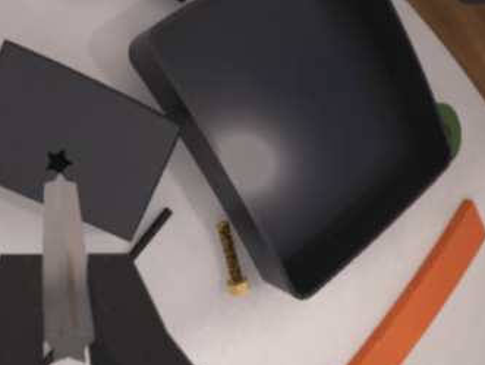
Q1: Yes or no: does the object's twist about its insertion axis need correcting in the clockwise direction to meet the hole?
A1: Yes

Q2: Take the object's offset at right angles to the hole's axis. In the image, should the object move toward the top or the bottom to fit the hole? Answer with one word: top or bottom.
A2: top

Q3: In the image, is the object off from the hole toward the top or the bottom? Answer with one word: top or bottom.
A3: bottom

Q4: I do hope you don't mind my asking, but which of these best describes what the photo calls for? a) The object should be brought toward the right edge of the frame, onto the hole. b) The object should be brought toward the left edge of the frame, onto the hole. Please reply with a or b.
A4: a

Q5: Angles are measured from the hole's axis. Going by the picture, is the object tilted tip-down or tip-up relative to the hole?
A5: tip-up

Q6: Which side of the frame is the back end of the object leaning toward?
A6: Left

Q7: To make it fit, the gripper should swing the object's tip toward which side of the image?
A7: Left
